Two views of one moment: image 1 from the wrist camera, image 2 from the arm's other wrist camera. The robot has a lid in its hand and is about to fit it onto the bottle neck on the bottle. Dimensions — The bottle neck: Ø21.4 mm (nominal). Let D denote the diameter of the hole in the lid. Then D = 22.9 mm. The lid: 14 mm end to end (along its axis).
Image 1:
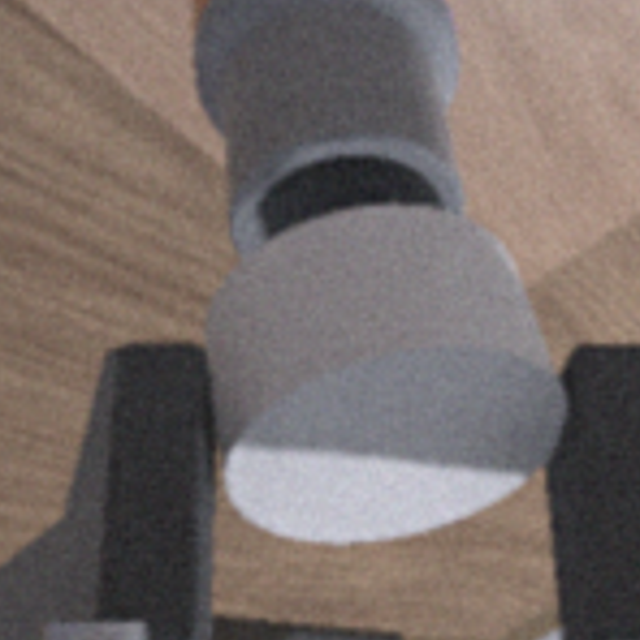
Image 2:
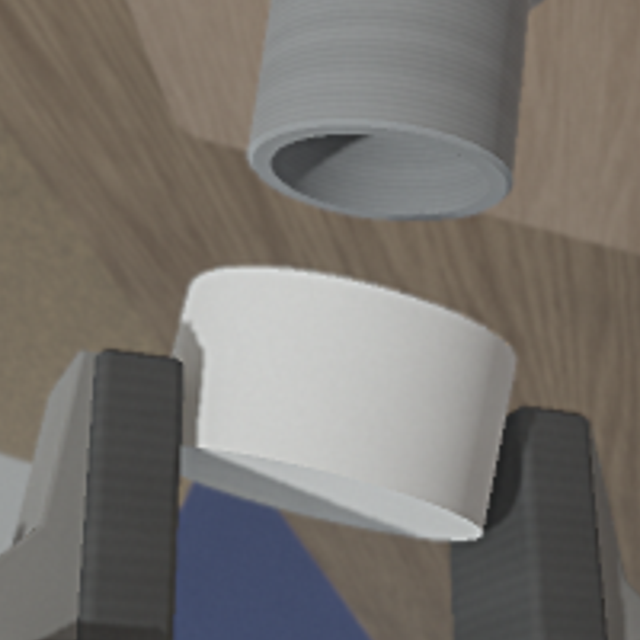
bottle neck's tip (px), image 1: (348, 226)
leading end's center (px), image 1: (363, 318)
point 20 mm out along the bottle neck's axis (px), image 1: (372, 410)
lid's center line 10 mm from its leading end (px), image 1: (389, 416)
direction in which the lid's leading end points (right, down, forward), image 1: [-0.22, -0.80, 0.56]
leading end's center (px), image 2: (352, 325)
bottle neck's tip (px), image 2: (378, 177)
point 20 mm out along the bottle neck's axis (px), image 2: (348, 421)
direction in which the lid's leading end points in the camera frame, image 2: [0.24, -0.93, 0.29]
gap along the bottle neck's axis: 12.0 mm
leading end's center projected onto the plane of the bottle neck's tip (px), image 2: (369, 183)
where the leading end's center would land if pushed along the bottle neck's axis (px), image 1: (349, 212)

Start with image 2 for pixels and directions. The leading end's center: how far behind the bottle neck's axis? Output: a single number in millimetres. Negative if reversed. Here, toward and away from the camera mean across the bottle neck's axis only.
+1.6

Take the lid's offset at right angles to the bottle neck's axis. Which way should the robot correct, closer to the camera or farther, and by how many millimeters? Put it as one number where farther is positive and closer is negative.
-1.6 mm

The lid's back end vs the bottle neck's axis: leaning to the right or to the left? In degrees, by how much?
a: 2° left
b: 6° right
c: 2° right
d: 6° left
d

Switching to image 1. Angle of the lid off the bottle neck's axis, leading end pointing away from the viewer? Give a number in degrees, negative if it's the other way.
+1
